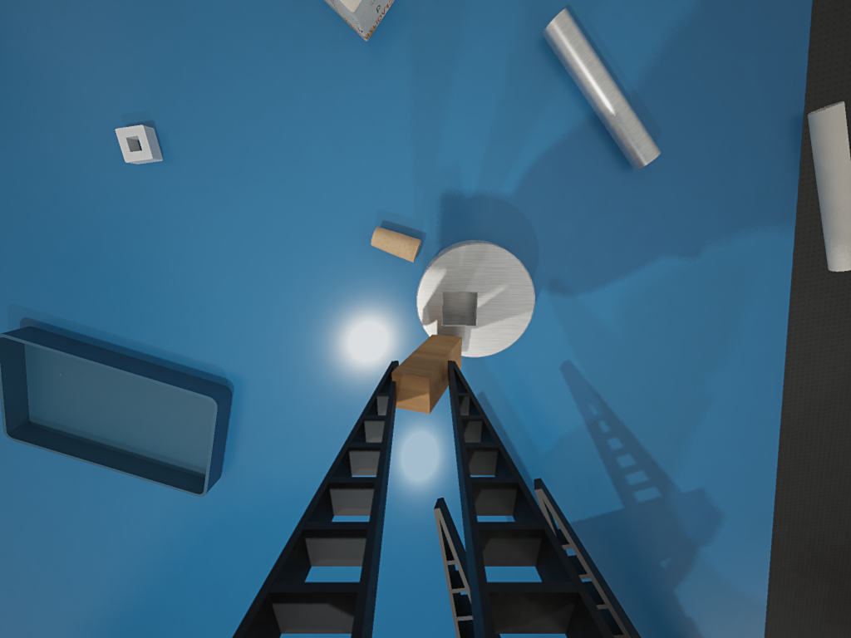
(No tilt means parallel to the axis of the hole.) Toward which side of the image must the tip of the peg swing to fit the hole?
Left

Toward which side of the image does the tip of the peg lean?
Right

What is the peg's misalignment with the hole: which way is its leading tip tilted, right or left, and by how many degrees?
Right, 17 degrees

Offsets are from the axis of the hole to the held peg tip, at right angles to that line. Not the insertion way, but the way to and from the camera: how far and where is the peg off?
22 mm too far from the camera

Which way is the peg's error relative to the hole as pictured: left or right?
Left

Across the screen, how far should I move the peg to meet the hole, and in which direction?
7 mm to the right

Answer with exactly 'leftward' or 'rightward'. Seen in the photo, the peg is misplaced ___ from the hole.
leftward
